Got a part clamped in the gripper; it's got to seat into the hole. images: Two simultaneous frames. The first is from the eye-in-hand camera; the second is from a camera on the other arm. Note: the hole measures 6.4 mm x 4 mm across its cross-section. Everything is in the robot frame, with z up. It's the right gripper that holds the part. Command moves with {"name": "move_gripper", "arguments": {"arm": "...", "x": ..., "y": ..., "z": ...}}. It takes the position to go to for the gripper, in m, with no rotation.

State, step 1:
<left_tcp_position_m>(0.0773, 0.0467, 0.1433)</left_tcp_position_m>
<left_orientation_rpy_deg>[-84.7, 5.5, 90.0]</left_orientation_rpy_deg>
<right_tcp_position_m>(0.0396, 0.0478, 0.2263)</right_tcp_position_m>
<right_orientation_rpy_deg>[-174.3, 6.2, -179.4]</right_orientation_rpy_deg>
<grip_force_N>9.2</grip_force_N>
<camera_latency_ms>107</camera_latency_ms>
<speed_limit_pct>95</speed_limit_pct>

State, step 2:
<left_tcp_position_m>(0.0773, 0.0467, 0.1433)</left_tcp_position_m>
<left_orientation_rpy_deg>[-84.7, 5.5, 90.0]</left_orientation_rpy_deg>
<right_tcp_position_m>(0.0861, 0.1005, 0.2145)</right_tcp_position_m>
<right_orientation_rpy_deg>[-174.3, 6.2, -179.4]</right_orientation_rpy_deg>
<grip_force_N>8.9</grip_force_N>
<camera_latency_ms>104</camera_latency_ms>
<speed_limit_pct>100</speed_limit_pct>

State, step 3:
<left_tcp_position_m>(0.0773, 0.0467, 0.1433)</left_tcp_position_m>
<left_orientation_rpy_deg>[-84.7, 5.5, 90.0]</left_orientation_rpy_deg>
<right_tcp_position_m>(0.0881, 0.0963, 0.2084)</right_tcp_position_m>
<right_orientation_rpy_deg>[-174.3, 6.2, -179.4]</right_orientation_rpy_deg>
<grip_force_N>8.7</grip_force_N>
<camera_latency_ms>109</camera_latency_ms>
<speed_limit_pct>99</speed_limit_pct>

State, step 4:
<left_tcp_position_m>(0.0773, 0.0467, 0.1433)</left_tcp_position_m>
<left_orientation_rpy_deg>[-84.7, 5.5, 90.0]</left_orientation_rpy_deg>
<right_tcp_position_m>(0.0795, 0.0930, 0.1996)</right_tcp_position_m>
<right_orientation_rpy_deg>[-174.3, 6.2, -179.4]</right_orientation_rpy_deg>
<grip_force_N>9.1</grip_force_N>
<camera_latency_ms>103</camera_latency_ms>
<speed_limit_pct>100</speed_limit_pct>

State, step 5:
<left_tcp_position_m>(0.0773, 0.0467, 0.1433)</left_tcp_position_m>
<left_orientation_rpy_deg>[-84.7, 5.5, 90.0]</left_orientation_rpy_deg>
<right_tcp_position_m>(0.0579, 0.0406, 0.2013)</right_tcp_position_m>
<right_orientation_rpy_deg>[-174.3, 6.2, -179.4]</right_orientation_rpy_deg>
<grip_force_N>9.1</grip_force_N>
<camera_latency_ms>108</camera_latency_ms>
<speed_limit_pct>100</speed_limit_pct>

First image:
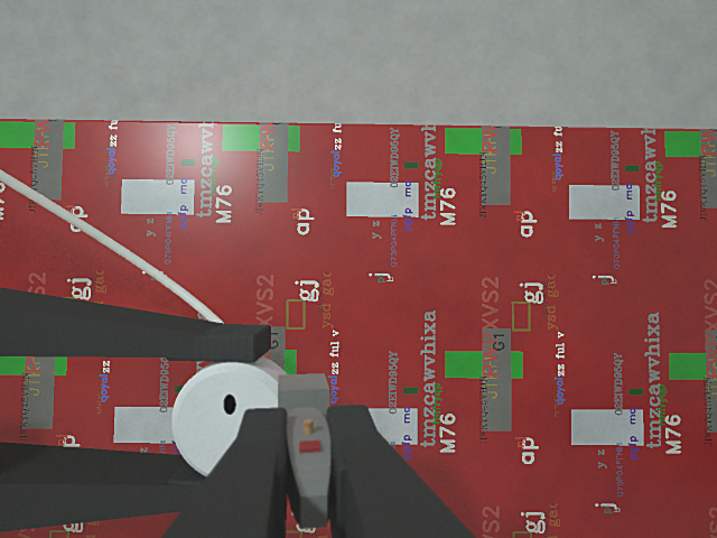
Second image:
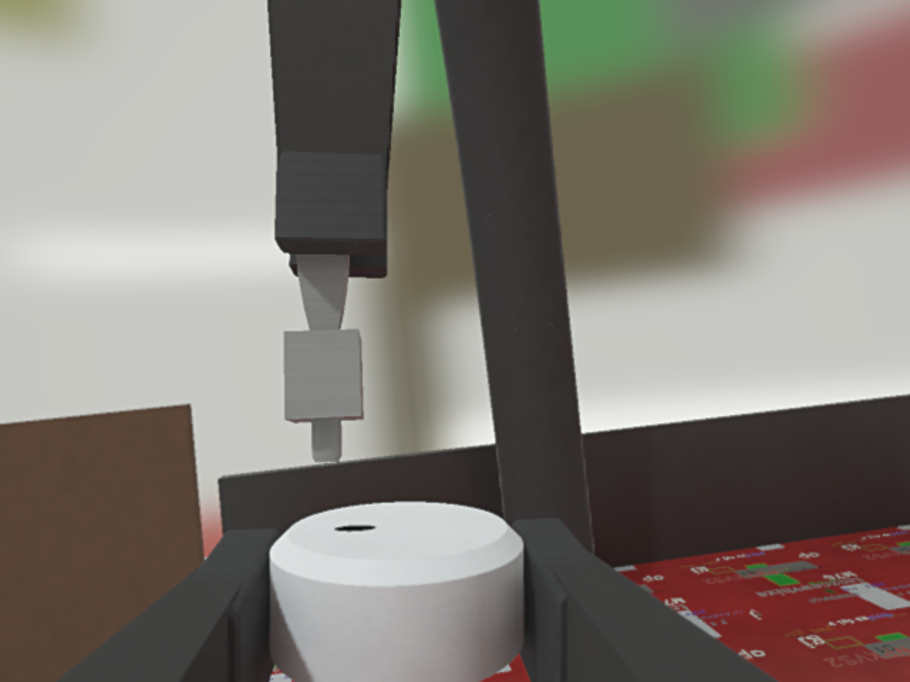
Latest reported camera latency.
108 ms
